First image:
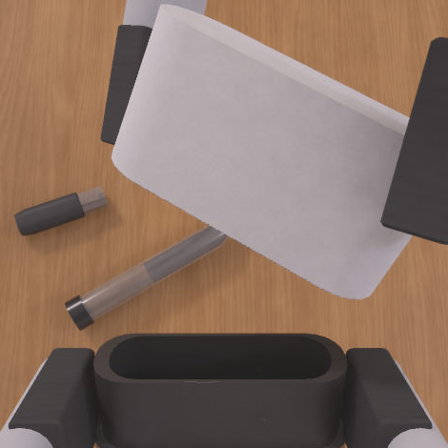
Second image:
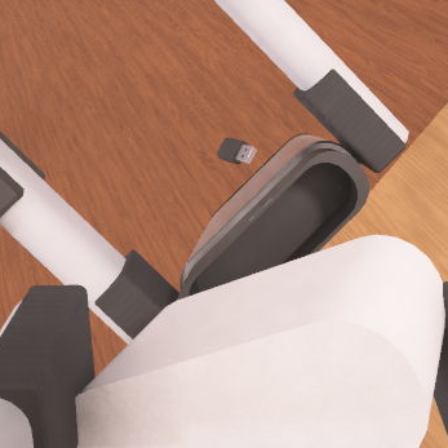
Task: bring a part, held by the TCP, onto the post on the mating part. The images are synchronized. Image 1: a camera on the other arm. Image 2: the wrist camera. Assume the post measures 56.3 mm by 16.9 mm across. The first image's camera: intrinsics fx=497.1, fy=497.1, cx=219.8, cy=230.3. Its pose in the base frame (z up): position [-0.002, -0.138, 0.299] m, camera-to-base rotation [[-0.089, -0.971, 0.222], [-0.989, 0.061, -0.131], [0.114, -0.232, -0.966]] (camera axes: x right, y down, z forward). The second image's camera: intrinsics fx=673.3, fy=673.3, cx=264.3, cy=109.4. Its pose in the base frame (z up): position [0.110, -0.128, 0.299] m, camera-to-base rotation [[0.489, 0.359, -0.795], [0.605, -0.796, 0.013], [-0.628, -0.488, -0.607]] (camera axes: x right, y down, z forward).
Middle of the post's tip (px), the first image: (220, 356)
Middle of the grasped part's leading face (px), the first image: (241, 216)
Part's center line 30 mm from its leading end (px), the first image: (306, 84)
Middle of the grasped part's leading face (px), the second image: (288, 323)
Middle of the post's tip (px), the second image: (273, 246)
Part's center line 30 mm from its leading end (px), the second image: (229, 420)
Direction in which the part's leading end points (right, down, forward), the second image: [0.33, -0.20, 0.92]
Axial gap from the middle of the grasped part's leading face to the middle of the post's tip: 30.6 mm
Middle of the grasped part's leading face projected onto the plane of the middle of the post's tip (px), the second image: (284, 284)
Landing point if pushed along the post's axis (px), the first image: (239, 333)
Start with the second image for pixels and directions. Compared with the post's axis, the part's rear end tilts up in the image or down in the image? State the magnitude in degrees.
Down, 12°
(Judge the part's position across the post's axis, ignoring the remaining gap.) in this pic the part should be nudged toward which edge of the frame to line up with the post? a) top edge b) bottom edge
a
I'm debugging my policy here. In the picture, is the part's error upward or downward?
Downward
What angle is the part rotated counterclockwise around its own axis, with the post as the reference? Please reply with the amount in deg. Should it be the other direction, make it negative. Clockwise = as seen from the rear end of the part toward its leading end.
-20
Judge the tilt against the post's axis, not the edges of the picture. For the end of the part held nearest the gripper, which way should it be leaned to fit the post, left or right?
right
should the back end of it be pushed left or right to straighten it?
right
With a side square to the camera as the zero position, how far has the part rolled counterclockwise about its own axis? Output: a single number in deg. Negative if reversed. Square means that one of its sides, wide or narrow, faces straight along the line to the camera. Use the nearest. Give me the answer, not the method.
-36
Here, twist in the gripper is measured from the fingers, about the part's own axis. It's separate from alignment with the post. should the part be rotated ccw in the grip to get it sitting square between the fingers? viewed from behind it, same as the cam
no
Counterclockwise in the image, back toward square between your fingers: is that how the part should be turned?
No
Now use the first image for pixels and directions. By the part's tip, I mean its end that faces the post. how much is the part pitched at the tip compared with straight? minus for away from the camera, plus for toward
-4°
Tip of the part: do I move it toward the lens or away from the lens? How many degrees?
Toward the lens, 4°
